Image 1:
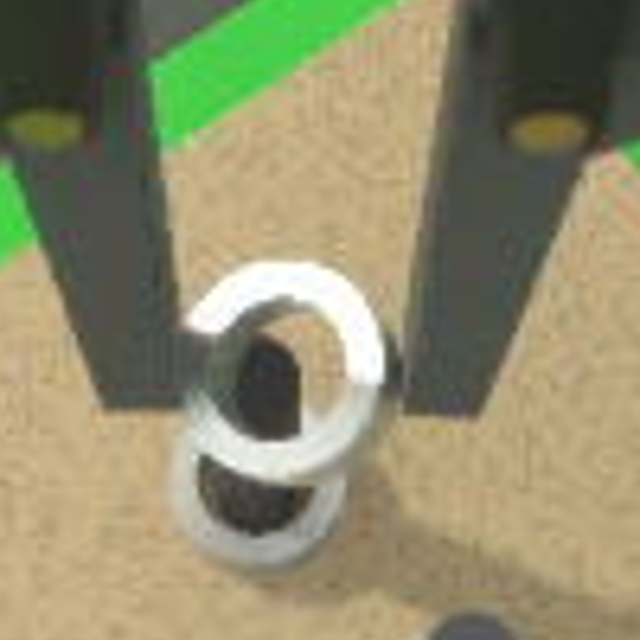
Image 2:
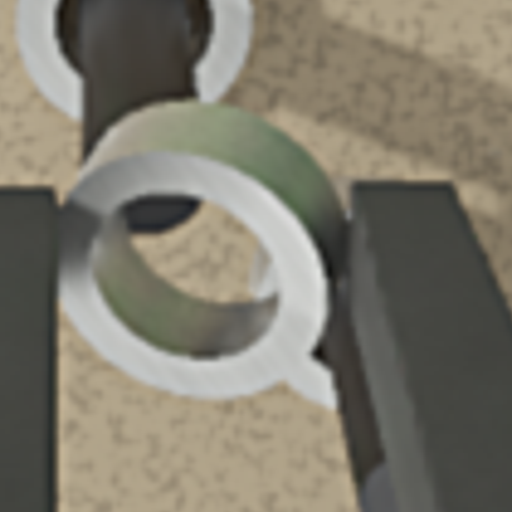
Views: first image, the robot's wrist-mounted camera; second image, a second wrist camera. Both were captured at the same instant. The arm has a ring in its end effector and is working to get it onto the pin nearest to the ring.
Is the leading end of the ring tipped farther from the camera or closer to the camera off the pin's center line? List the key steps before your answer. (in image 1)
Leading end at (302, 383)
10 mm back along its center line: (265, 362)
If it were straight, that would be at (303, 345)
The difference has a component of 14.5 px closer to the camera
At about 10.62 px/mm, that's 14.5 / 10.62 = 1.4 mm
Its back end leans asin(1.4 / 10) = 8° that way, so its leading end points farther from the camera
Answer: Farther
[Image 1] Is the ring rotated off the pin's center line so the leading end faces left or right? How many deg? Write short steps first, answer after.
Leading end at (302, 383)
10 mm back along its center line: (265, 362)
If it were straight, that would be at (303, 345)
The difference has a component of 38.6 px left
At about 11.35 px/mm, that's 38.6 / 11.35 = 3.4 mm
Its back end leans asin(3.4 / 10) = 20° that way, so its leading end points right
Answer: Right, 20°
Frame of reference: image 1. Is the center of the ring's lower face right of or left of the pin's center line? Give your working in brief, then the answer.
Leading end at (302, 383), pin at (252, 378)
Gap along the axis ≈ 3.6 mm
Pushed straight on, it lands at (302, 396)
Its miss has a component of 49.6 px right
Scale that way ≈ 10.55 px/mm
Offset = 49.6 / 10.55 = 4.7 mm
Answer: Right
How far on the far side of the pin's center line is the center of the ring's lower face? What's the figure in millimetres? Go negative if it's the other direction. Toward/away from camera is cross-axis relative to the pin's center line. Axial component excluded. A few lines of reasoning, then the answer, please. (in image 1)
Image 1: leading end at (302, 383), pin at (252, 378)
Image 2: leading end at (215, 221), pin at (145, 178)
Let g be the gap along the axis, d the offset away from image 1's camera, and s the offset to the right in image 1
s ≈ 4.7 mm
In image 1 it looks -0.7 mm out along the axis: 0.34 g + 0.94 d - 0.04 s = -0.7
In image 2 it looks 3.4 mm out along the axis: 0.4 g - 0.92 d + 0.04 s = 3.4
Solving: g = 3.7 mm, d = -1.9 mm
Answer: -1.9
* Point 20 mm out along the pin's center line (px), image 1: (249, 298)
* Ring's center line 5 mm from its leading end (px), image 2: (194, 259)
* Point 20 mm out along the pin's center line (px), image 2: (155, 303)
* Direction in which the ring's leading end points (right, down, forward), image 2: [0.32, -0.42, 0.85]
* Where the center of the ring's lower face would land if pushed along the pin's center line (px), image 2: (212, 200)
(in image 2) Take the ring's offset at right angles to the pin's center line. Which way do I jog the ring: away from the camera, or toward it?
toward
